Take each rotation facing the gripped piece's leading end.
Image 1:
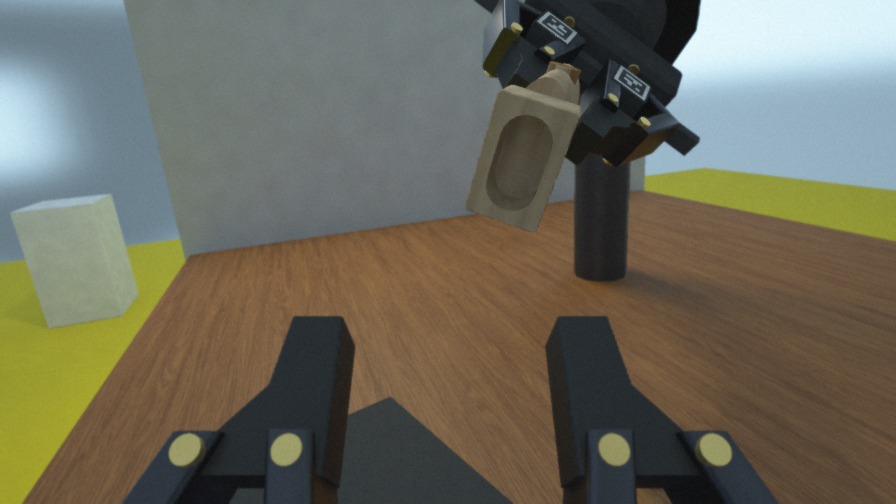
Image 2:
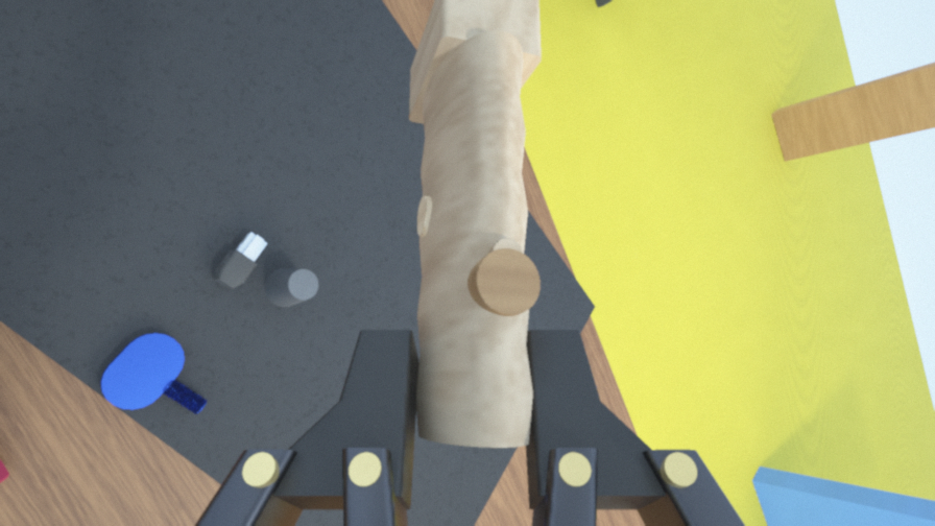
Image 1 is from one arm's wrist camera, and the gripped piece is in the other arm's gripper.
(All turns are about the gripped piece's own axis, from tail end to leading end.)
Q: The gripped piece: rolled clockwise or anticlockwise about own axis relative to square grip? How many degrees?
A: Anticlockwise, 18°

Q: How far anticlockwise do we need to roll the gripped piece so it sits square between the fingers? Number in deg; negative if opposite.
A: -18
